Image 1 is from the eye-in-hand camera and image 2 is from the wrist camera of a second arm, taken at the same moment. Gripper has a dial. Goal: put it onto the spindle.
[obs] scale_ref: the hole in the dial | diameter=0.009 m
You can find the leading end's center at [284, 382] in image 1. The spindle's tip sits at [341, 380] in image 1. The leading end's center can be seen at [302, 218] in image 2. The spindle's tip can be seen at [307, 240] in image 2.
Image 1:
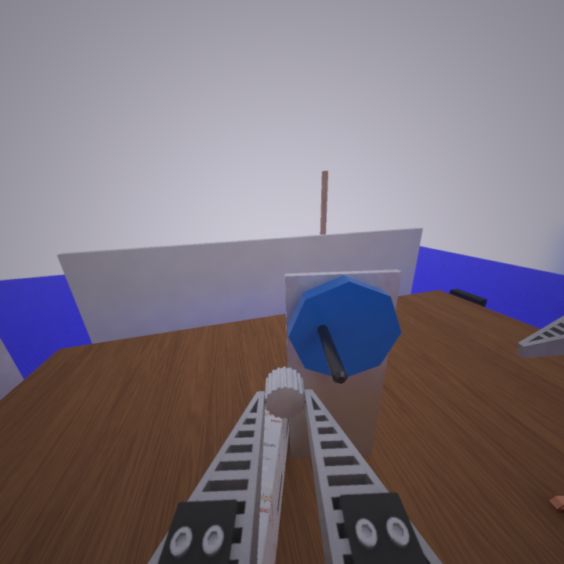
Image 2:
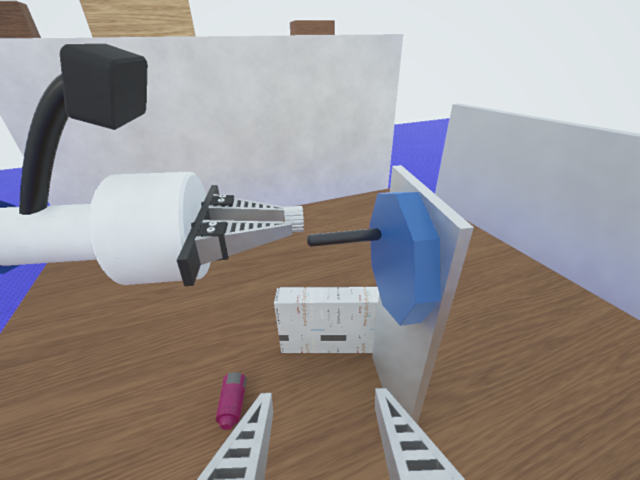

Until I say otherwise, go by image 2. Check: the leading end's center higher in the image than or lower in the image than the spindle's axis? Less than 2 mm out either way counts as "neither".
higher
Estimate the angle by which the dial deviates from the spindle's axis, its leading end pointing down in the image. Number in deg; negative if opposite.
2
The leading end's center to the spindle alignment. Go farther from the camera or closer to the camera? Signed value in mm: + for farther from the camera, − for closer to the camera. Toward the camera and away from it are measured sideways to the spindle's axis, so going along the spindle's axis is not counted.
-27
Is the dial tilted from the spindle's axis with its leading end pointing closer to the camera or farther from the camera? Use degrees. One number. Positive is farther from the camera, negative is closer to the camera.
1
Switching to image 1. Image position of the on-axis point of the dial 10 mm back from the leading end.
[284, 397]
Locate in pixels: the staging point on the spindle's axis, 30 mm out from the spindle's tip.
[361, 435]
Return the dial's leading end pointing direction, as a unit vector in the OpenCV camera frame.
[-0.02, -0.31, 0.95]
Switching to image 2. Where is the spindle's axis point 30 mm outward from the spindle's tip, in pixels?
[263, 245]
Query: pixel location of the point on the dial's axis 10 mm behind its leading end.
[289, 219]
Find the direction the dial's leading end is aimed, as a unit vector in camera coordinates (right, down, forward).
[0.99, -0.06, 0.12]
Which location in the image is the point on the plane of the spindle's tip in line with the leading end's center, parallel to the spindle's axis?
[303, 218]
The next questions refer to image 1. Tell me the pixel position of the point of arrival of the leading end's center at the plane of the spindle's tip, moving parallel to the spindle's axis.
[284, 381]
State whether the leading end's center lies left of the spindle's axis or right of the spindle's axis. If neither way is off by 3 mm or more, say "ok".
left
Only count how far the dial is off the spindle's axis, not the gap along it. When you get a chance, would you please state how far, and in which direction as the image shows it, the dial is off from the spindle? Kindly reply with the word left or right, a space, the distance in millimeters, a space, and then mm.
left 31 mm
